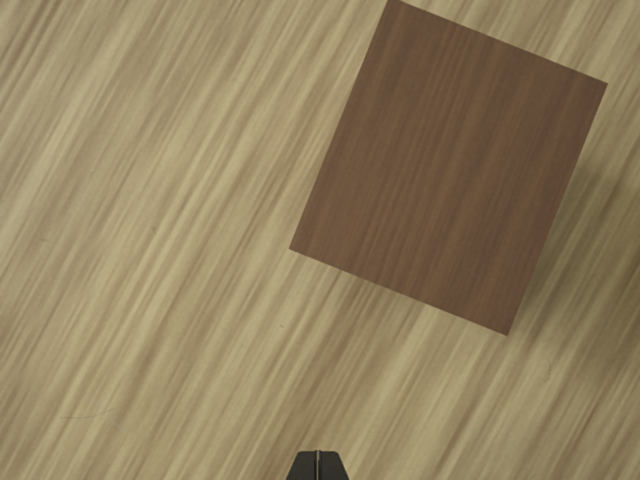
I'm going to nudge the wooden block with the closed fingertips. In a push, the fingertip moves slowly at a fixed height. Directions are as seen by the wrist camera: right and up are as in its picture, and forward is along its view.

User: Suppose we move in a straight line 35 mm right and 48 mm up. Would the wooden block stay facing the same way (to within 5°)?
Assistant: No.

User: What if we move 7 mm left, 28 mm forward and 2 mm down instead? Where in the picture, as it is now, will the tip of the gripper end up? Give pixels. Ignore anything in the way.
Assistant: (297, 422)
